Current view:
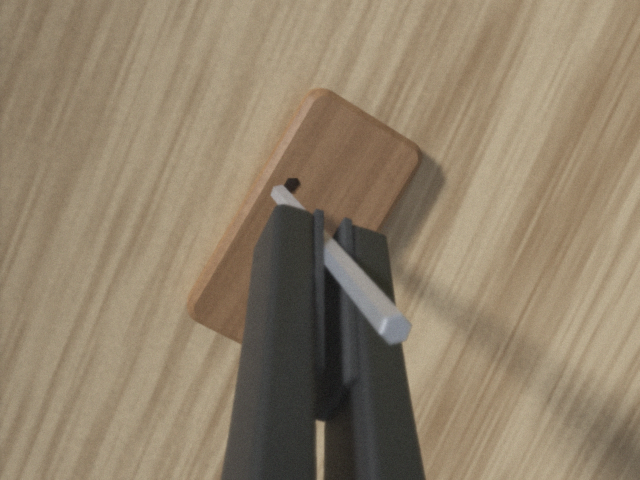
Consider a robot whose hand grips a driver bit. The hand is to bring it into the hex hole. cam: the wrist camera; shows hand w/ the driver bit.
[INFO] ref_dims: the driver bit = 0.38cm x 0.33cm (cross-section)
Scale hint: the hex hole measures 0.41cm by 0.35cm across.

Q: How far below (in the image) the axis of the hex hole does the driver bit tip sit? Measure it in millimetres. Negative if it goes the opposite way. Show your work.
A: Tip at [279, 193], hex hole at [292, 185]
Gap along the axis ≈ 6.6 mm
Pushed straight in, it lands at [275, 188]
Its miss has a component of 1.8 px down in the image
Scale that way ≈ 4.59 px/mm
Offset = 1.8 / 4.59 = 0.4 mm
=> 0.4

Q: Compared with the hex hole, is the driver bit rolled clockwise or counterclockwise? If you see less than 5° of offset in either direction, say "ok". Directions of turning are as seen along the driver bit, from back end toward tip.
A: counterclockwise

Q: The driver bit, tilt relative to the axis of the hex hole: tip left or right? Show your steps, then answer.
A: Tip at [279, 193]
50 mm back along its center line: [332, 255]
If it were straight, that would be at [320, 248]
The difference has a component of 12.2 px right
At about 6.77 px/mm, that's 12.2 / 6.77 = 1.8 mm
Its back end leans asin(1.8 / 50) = 2° that way, so its tip points left
=> left

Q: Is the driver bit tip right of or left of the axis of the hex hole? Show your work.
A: Tip at [279, 193], hex hole at [292, 185]
Gap along the axis ≈ 6.6 mm
Pushed straight in, it lands at [275, 188]
Its miss has a component of 17.0 px left
Scale that way ≈ 4.61 px/mm
Offset = 17.0 / 4.61 = 3.7 mm
=> left

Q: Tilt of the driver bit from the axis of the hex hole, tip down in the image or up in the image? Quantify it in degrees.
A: up, 1°
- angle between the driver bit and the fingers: 32°
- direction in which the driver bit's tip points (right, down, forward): [-0.20, -0.24, 0.95]
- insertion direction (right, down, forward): [-0.17, -0.22, 0.96]
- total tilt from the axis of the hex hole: 2°
